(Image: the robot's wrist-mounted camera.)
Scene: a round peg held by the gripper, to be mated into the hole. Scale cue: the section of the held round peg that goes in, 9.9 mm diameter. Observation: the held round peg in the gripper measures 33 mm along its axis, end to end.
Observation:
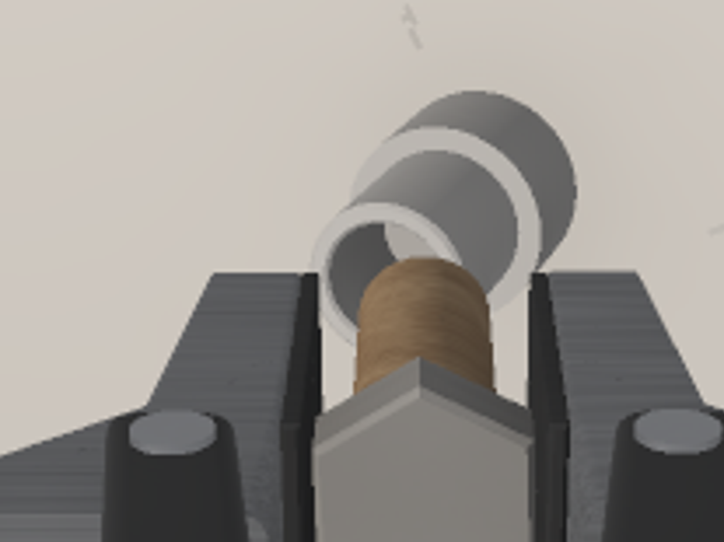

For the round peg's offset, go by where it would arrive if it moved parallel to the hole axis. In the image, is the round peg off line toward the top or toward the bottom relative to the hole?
Toward the top
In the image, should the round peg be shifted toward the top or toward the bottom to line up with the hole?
Toward the bottom
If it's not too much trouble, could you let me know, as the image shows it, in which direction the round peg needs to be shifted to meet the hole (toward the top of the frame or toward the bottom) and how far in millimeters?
Toward the bottom of the frame, 2.1 mm
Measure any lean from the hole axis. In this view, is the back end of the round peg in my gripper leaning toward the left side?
No
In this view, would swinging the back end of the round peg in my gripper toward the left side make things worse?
No
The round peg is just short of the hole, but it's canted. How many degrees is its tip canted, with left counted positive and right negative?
+19.3°
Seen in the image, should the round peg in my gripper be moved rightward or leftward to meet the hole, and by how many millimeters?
Leftward, 6.4 mm
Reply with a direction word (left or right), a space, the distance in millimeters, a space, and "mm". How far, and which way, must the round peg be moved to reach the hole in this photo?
left 6.4 mm
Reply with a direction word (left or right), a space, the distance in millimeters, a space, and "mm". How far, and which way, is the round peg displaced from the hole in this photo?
right 6.4 mm
